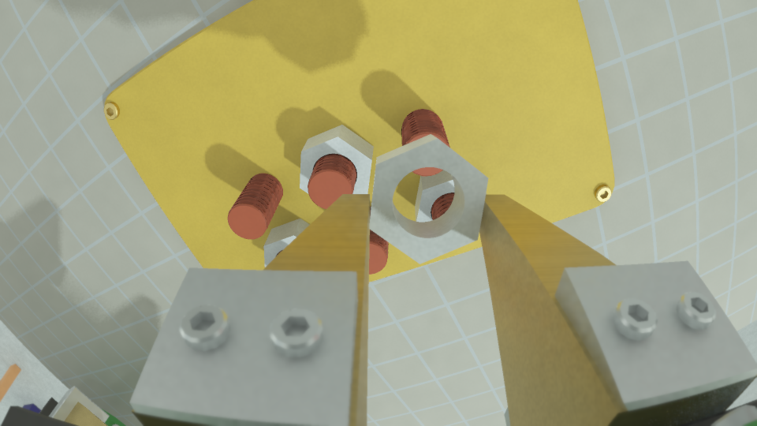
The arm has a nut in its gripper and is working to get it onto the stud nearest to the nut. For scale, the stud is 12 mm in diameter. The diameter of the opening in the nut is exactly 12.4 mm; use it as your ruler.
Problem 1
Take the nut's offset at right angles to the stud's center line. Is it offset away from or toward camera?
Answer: Toward
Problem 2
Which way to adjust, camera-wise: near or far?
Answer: Far.
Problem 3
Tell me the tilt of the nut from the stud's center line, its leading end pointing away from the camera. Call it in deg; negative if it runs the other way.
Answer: +15
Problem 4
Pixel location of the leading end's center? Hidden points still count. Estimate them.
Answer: (423, 191)
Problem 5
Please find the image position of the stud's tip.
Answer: (426, 155)
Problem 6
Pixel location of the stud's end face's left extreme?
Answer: (403, 158)
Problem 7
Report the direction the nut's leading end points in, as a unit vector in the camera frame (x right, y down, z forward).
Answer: [0.01, -0.25, 0.97]
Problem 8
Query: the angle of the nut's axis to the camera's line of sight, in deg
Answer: 13
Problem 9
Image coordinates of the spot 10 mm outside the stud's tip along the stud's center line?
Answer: (429, 172)
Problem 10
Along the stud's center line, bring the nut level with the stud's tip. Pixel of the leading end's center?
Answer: (418, 149)
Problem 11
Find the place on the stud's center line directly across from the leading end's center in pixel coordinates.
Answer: (433, 198)
